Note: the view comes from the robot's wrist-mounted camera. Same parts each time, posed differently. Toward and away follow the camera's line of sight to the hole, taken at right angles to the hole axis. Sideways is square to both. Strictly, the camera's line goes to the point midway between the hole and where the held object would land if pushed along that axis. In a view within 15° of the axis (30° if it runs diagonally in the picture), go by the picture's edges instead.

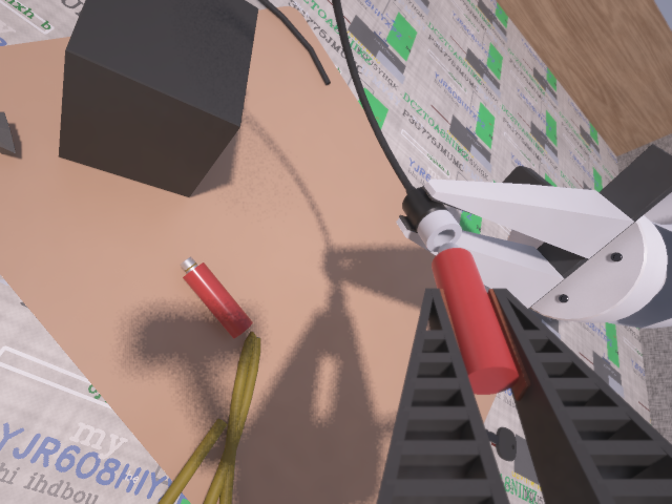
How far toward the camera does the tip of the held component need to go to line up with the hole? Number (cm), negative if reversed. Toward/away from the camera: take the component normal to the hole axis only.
+0.2
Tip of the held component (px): (448, 250)
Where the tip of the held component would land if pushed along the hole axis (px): (443, 243)

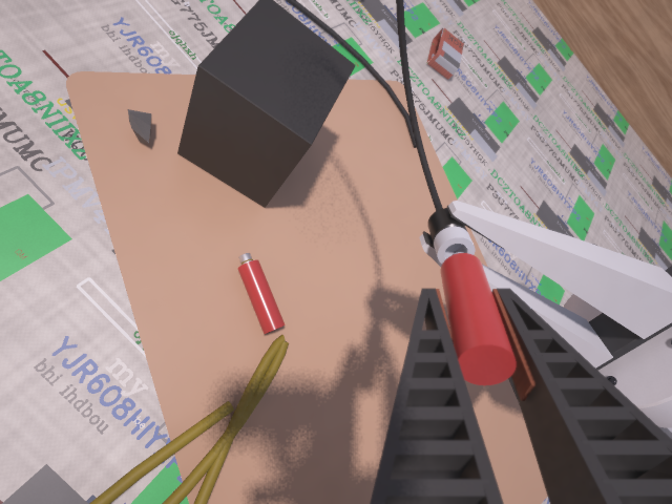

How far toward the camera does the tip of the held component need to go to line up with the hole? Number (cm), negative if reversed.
0.0
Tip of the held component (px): (458, 260)
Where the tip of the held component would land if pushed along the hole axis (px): (456, 253)

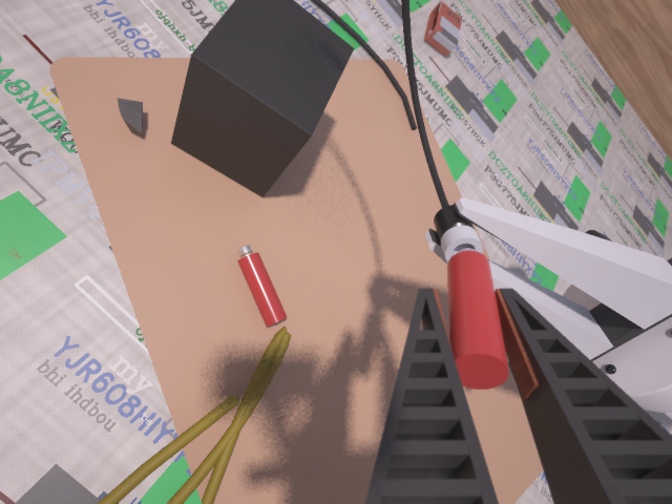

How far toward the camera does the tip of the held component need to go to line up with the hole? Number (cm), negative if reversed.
-0.1
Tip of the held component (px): (467, 256)
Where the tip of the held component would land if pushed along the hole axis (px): (464, 249)

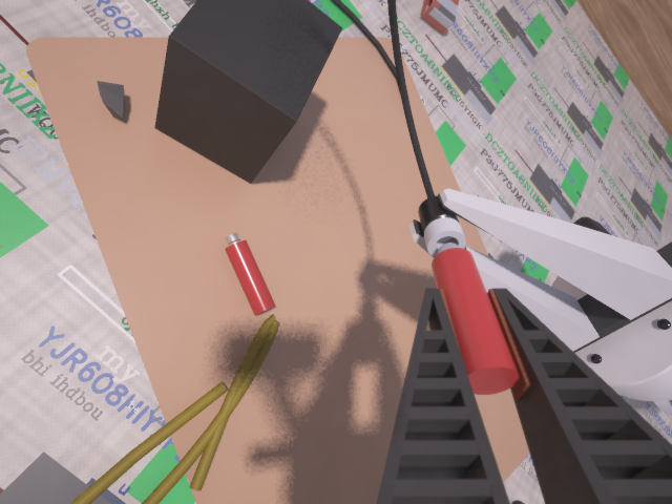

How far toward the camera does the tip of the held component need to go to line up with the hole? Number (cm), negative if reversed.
0.0
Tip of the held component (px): (448, 250)
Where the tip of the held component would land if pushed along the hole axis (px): (446, 245)

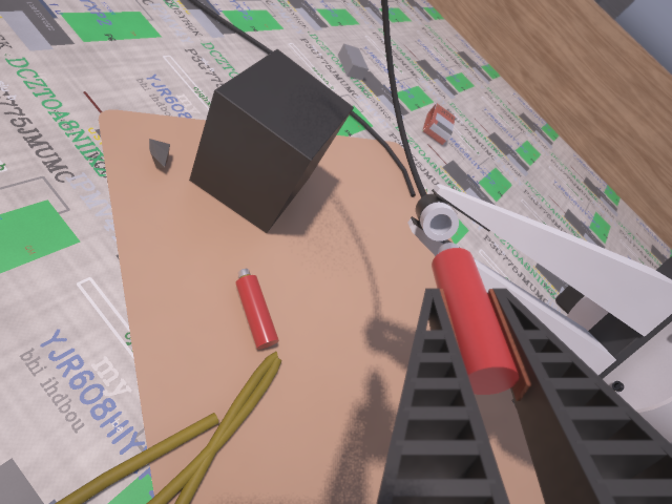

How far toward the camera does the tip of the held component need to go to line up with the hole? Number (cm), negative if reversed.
+0.4
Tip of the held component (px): (448, 250)
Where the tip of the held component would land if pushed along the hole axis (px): (439, 235)

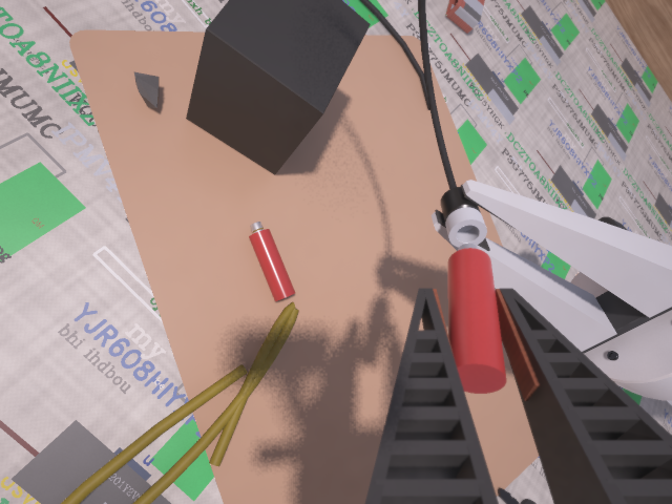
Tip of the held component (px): (468, 251)
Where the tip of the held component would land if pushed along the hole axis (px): (463, 234)

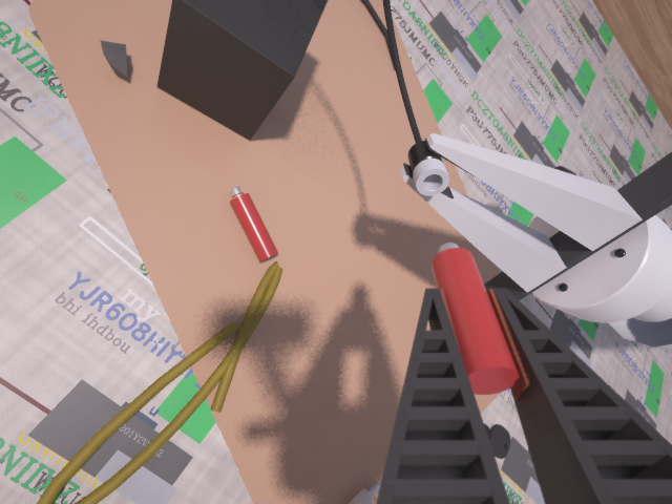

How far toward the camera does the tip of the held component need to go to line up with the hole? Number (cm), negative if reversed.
+0.1
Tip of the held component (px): (448, 250)
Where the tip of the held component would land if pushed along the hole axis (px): (427, 187)

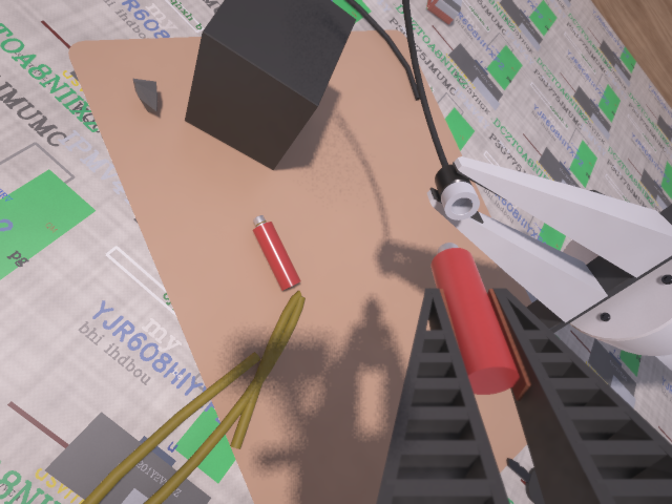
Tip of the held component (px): (447, 250)
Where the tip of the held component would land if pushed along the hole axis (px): (434, 209)
